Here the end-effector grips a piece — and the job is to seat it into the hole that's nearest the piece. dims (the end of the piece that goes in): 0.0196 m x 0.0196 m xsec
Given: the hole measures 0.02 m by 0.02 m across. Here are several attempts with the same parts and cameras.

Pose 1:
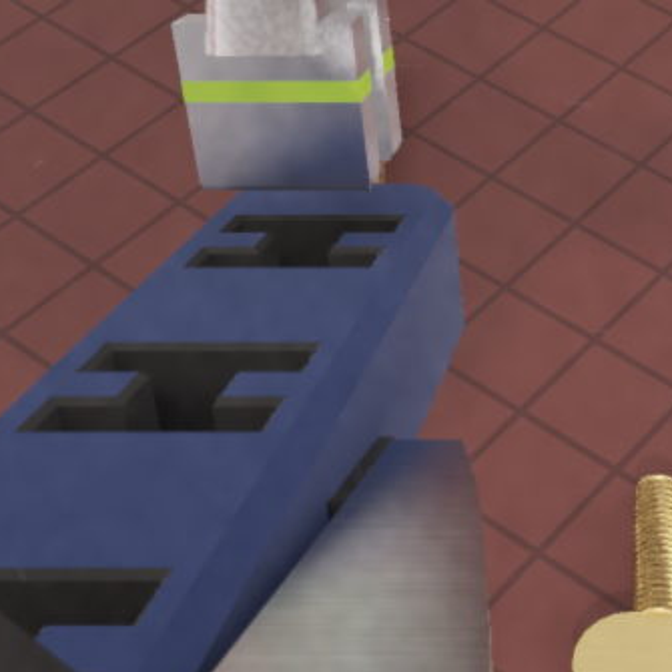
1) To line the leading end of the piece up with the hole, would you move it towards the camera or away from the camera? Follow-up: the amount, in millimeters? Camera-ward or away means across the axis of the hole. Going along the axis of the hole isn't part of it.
6.2 mm towards

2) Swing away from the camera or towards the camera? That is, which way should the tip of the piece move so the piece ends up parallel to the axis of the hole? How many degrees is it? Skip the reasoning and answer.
1° towards

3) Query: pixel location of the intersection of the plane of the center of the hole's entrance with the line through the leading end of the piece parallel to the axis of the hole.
(314,223)

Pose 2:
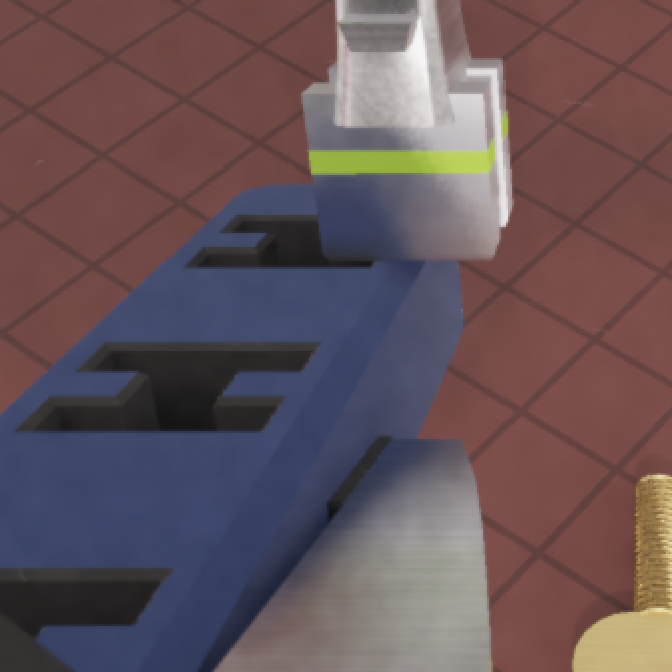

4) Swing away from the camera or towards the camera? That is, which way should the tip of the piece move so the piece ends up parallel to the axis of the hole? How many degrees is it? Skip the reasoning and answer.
0°

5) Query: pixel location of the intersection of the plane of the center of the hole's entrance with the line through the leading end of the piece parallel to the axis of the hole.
(423,237)

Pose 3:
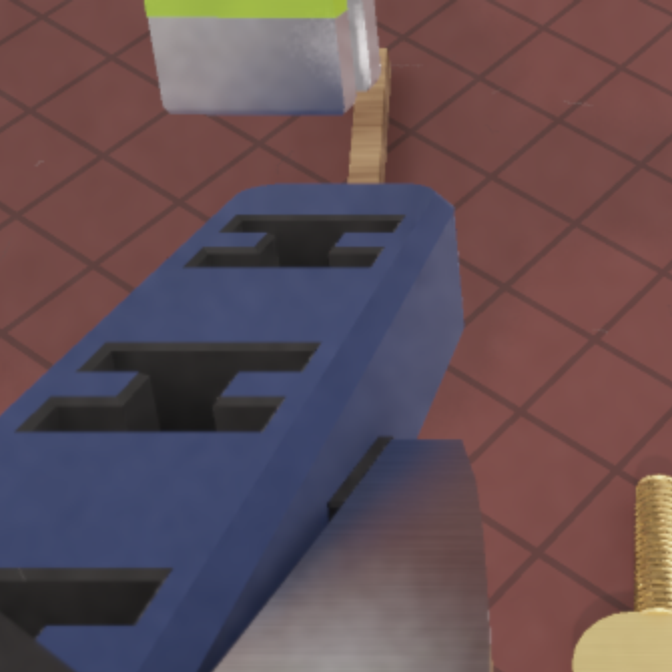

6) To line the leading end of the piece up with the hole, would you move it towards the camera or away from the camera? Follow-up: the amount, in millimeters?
0.1 mm towards

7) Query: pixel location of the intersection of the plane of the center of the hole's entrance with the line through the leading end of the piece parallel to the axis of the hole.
(299,239)

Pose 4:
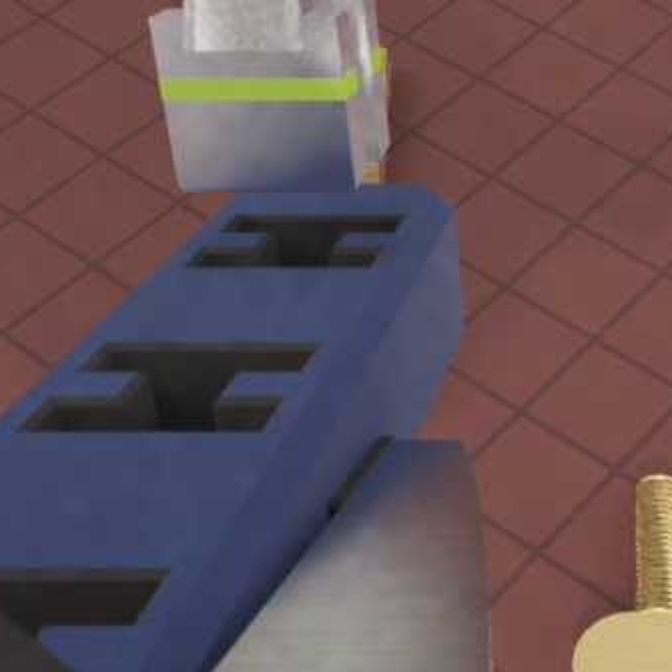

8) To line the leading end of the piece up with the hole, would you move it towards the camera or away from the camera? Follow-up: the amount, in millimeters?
0.0 mm

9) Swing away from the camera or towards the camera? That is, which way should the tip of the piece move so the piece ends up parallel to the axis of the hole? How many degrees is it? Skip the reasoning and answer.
0°

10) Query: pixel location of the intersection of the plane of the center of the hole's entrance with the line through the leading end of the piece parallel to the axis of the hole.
(300,239)
